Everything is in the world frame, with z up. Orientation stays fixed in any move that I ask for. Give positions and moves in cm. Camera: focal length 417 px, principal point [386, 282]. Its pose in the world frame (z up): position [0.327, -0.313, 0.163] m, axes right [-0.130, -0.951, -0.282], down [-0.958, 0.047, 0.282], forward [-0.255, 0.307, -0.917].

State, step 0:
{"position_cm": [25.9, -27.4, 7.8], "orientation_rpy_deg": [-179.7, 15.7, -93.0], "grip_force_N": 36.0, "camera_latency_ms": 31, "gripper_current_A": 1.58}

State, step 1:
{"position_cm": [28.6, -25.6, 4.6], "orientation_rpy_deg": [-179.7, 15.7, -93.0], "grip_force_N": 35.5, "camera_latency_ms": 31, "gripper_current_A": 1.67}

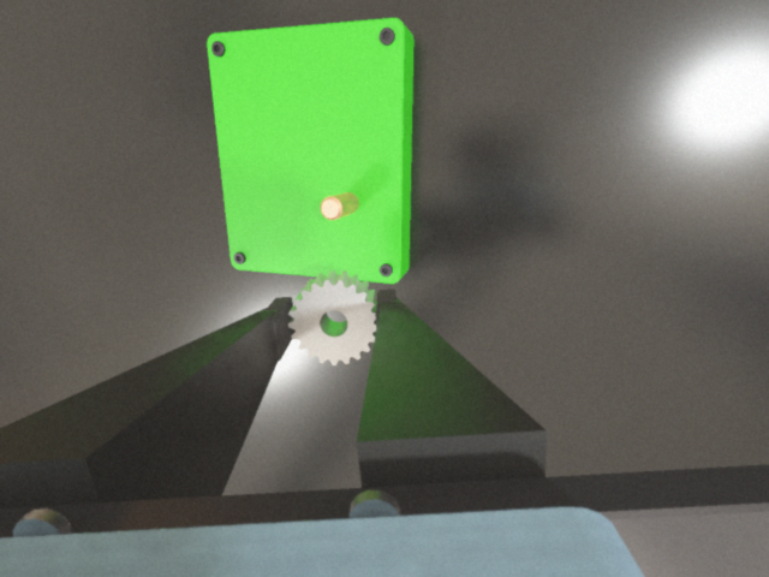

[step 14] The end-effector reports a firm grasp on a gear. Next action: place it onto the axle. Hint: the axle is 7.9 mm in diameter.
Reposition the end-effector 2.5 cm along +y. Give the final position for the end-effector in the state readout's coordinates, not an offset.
[28.6, -23.1, 4.6]
